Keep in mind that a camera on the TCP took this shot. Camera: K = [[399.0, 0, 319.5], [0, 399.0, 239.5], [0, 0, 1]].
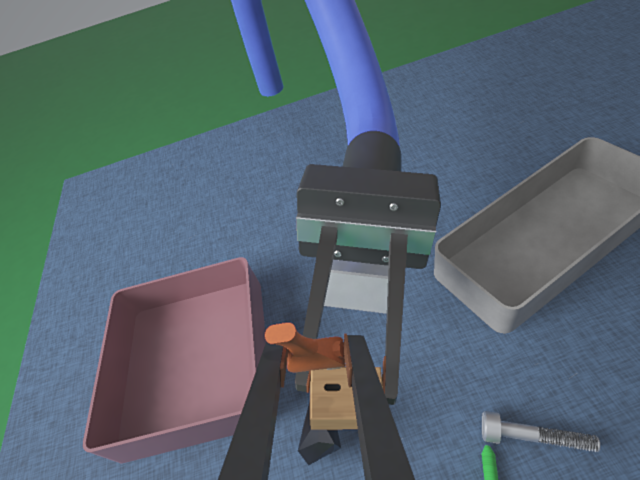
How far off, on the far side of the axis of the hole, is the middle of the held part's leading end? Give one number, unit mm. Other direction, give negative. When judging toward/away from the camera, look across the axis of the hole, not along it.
0.0
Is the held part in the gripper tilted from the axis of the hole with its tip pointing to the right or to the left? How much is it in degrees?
19° right
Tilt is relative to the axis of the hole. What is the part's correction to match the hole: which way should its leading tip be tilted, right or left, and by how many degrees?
Left, 19 degrees
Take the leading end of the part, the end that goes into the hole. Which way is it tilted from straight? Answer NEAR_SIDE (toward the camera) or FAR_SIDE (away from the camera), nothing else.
FAR_SIDE
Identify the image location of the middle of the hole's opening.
(332, 387)
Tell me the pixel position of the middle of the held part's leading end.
(334, 365)
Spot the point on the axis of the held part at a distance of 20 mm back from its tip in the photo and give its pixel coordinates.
(315, 354)
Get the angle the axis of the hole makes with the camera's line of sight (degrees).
19
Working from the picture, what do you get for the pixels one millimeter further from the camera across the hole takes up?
2.3
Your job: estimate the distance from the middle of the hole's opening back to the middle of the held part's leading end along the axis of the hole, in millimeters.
24.0
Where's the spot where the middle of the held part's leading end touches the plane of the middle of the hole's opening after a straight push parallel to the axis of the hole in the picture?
(332, 387)
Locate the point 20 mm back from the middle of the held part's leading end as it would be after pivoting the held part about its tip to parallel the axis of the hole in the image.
(336, 343)
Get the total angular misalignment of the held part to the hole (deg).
23
